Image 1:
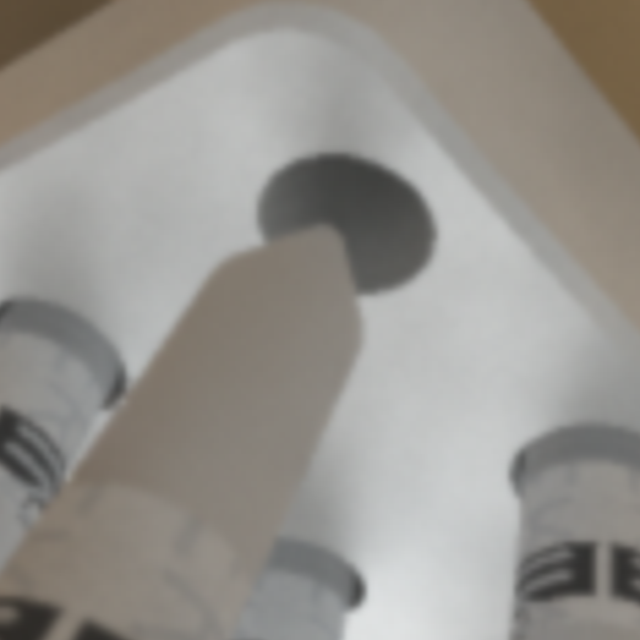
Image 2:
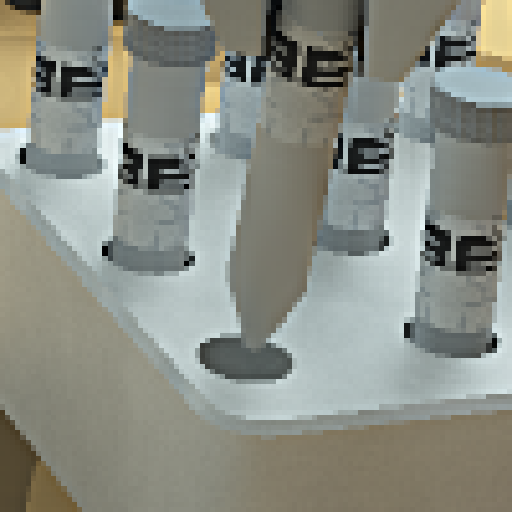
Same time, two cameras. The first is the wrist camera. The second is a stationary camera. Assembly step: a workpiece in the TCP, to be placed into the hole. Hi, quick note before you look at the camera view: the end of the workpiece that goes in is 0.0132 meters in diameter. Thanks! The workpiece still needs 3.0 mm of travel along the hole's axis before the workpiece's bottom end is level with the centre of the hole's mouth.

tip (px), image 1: [324, 240]
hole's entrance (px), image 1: [345, 227]
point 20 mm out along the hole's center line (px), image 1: [299, 371]
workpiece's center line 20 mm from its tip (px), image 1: [249, 377]
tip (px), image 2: [253, 344]
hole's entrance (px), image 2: [244, 358]
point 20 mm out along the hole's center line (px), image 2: [257, 246]
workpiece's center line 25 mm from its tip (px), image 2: [281, 209]
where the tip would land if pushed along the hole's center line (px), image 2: [251, 361]
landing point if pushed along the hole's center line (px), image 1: [331, 221]

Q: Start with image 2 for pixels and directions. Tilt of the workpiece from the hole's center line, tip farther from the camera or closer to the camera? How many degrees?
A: 4° farther

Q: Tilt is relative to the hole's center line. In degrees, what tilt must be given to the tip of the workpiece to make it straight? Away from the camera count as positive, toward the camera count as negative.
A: -4°

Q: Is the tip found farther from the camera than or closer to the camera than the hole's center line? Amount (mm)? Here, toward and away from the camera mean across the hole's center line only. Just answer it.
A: 1 mm closer
